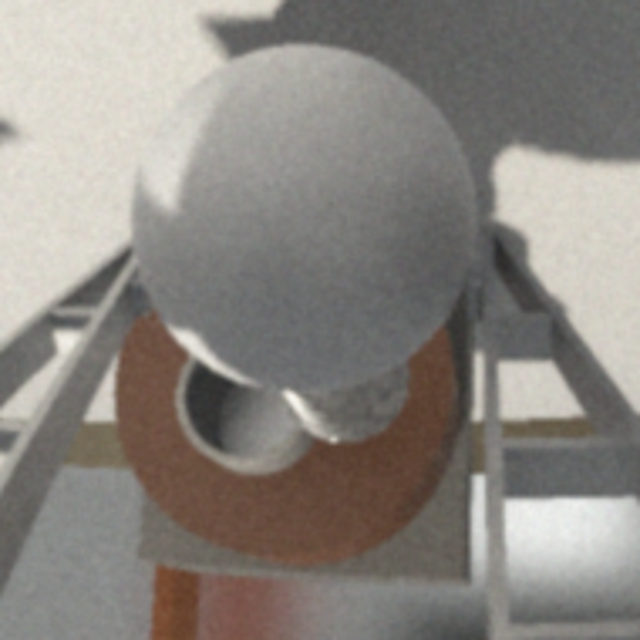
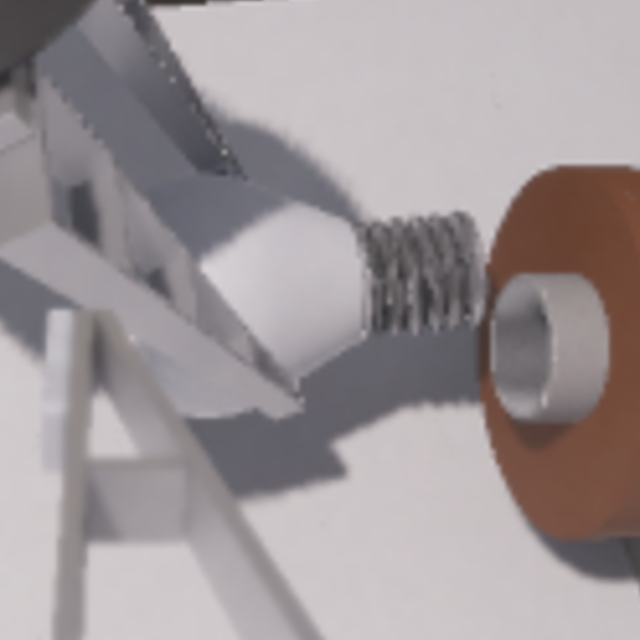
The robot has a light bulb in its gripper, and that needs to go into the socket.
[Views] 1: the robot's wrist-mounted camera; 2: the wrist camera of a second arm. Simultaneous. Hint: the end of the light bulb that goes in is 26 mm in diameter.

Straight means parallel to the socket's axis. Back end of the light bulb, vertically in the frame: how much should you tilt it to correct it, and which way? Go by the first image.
11.0°, down
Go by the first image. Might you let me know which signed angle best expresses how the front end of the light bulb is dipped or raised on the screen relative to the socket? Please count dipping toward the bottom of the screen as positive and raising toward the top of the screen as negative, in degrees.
+11.0°
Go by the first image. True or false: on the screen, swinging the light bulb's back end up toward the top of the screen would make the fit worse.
True
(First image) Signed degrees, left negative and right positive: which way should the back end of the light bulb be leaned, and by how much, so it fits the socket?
-2.0°
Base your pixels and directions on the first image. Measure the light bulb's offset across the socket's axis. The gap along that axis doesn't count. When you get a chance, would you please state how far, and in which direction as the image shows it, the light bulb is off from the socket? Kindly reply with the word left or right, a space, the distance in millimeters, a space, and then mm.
right 23 mm
